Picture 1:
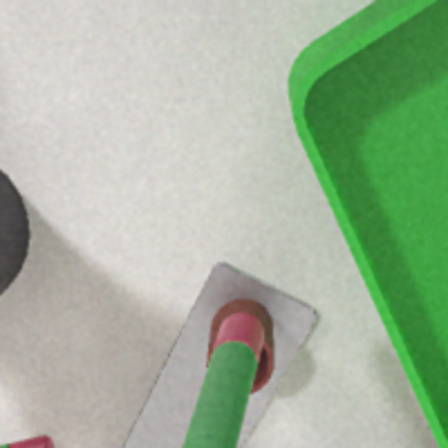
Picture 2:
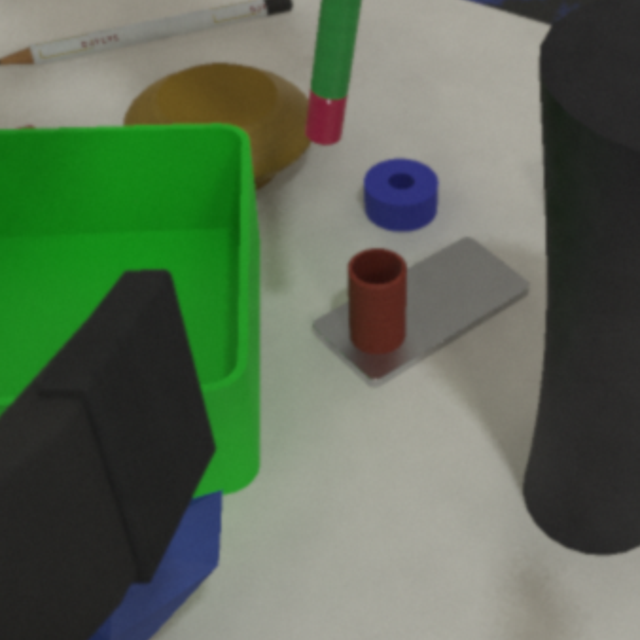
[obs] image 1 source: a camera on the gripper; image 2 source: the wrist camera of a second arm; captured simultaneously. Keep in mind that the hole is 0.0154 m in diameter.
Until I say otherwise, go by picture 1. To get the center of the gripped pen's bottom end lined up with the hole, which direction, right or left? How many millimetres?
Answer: 0.2 mm left
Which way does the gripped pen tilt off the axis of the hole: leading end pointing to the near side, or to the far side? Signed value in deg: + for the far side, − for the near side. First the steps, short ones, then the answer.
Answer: If it were straight, the gripped pen would be seen about 18° from end-on
It's seen about 25° from end-on
Its rear end leans 25 - 18 = 7° to the far side, so its leading end points to the near side
Answer: -7
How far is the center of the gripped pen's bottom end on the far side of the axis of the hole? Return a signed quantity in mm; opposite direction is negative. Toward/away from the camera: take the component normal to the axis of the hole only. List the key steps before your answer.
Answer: Picture 1: leading end at (242, 332), hole at (240, 364)
Picture 2: leading end at (322, 137), hole at (377, 267)
Let g be the gap along the axis, d the offset away from picture 1's camera, and s the offset to the right in picture 1
s ≈ 0.2 mm
In picture 1 it looks -6.2 mm out along the axis: 0.33 g + 0.94 d = -6.2
In picture 2 it looks 31.9 mm out along the axis: 0.73 g + 0.62 d + 0.29 s = 31.9
Solving: g = 70.1 mm, d = -31.2 mm
Answer: -31.2
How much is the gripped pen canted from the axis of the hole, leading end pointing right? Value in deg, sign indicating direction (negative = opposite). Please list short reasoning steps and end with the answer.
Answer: Leading end at (242, 332)
30 mm back along its center line: (222, 403)
If it were straight, that would be at (240, 385)
The difference has a component of 17.8 px left
At about 5.58 px/mm, that's 17.8 / 5.58 = 3.2 mm
Its rear end leans asin(3.2 / 30) = 6° that way, so its leading end points right
Answer: 6
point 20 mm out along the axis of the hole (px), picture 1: (239, 390)
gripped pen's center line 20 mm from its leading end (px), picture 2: (332, 66)
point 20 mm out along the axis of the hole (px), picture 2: (377, 218)
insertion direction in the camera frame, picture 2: [-0.09, 0.71, 0.70]
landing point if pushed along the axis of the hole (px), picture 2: (331, 333)
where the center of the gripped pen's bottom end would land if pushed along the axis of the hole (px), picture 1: (245, 246)
